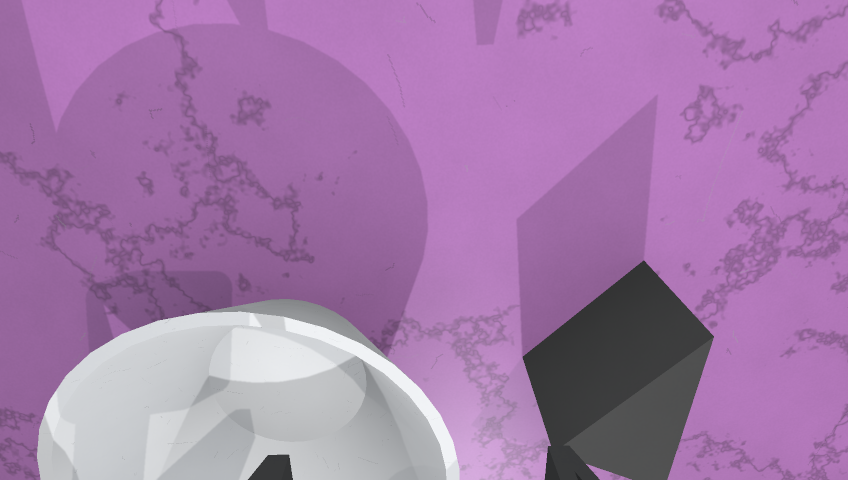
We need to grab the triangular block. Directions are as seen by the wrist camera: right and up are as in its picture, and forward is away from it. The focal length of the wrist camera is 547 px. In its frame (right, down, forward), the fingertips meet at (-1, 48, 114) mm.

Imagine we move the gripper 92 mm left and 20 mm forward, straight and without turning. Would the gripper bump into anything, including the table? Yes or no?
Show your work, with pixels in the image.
Path of the gripper's tip: (419, 471) to (45, 439)
Height above the table: 71 mm to 51 mm
Nothing is in the way.
Answer: No

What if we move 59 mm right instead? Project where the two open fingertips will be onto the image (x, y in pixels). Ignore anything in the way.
(576, 475) and (827, 467)

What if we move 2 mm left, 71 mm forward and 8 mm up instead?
(337, 361) and (494, 357)

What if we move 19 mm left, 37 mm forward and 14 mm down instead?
(255, 468) and (447, 462)
